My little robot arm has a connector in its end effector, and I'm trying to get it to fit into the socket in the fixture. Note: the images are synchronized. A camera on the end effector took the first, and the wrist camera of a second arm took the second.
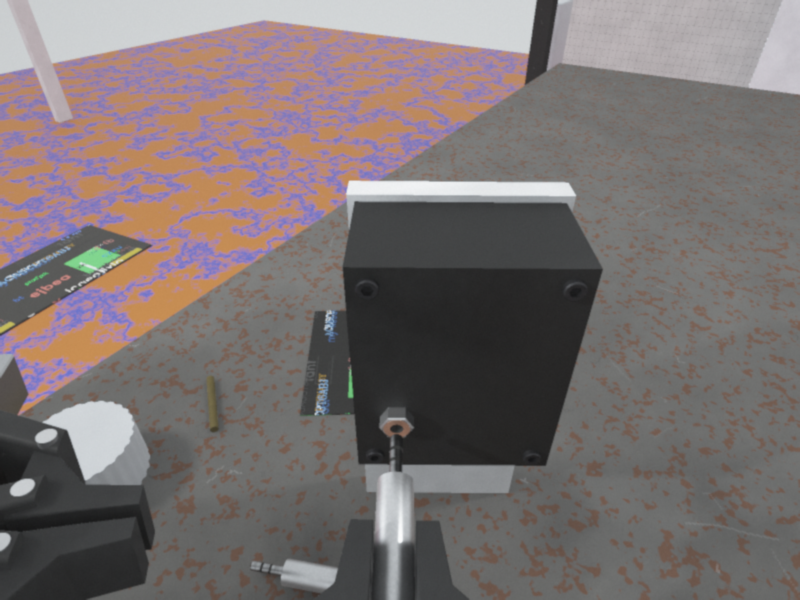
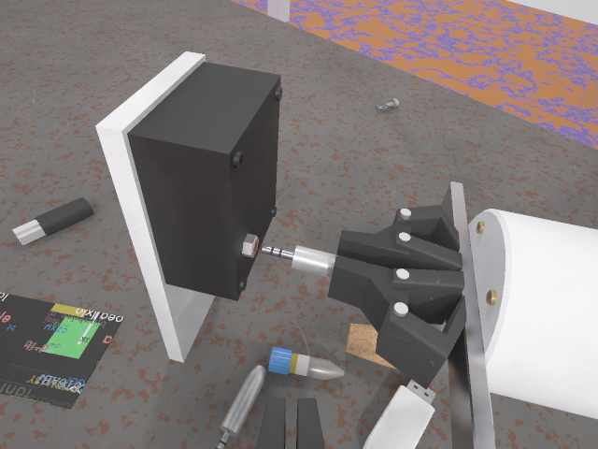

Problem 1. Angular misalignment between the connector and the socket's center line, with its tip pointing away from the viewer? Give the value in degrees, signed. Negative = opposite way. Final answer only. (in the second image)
-1

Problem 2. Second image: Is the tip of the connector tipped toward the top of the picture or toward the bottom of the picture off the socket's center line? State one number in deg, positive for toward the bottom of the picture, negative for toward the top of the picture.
-1
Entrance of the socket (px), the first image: (396, 428)
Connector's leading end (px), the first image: (396, 436)
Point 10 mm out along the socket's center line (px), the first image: (396, 459)
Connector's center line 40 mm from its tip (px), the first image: (393, 590)
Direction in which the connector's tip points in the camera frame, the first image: [0.01, -0.63, 0.78]
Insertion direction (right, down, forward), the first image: [0.01, -0.60, 0.80]
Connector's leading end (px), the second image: (261, 248)
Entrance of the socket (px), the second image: (255, 246)
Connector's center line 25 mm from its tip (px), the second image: (320, 263)
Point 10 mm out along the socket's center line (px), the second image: (279, 252)
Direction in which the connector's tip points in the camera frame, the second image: [-0.97, -0.23, 0.09]
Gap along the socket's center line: 2.5 mm
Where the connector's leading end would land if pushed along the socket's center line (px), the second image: (255, 247)
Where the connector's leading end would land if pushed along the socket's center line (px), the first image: (396, 429)

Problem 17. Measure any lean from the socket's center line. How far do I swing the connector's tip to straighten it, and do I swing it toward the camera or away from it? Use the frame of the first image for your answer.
2°, away from the camera
